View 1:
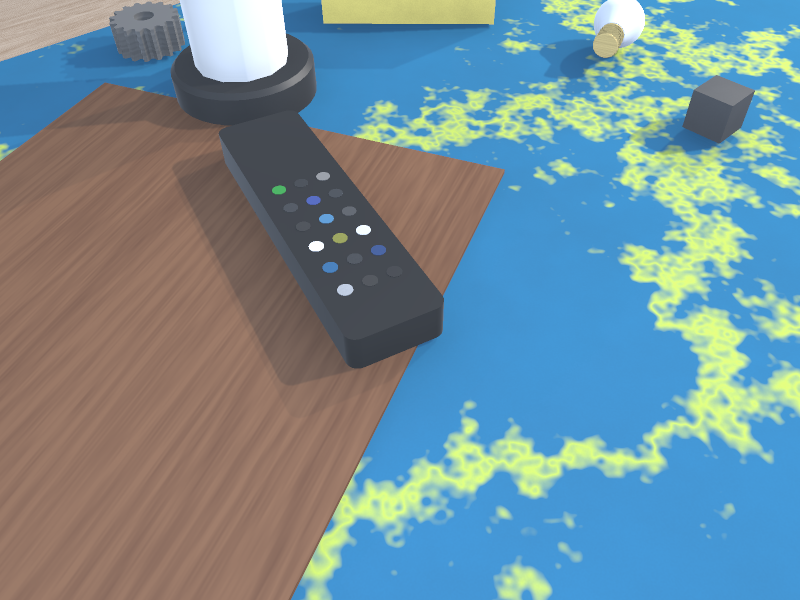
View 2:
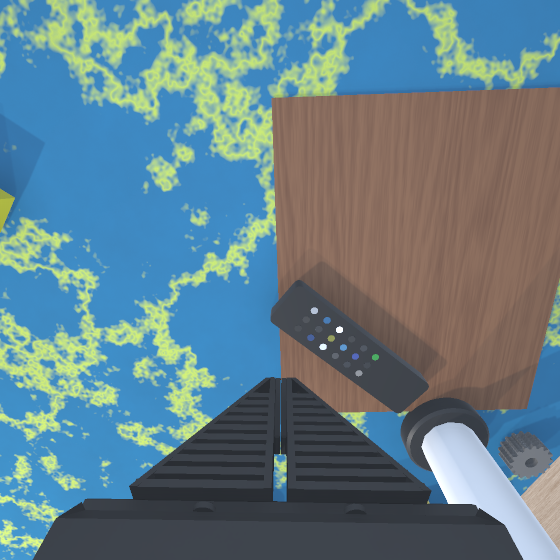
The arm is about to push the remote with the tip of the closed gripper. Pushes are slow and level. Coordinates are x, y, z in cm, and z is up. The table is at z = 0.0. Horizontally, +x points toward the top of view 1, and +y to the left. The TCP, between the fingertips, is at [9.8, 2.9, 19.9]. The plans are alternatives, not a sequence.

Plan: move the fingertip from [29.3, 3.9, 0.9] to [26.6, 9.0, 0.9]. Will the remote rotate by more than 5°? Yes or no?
Yes

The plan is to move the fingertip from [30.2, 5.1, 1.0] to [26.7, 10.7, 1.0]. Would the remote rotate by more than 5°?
Yes.

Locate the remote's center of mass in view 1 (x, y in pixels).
[318, 219]

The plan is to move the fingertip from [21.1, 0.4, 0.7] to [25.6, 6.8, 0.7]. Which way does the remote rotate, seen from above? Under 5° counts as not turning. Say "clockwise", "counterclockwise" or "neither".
counterclockwise

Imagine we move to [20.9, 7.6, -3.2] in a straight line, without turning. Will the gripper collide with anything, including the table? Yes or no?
Yes

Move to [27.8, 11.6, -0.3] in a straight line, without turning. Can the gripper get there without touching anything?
No

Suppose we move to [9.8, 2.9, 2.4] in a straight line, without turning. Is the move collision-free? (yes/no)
yes

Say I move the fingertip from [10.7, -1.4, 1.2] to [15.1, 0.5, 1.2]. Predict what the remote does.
It slides along with almost no turn.

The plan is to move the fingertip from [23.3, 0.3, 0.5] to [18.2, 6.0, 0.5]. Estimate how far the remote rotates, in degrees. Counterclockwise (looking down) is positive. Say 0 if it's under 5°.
-31

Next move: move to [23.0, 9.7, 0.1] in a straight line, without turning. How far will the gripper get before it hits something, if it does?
About 22.5 cm
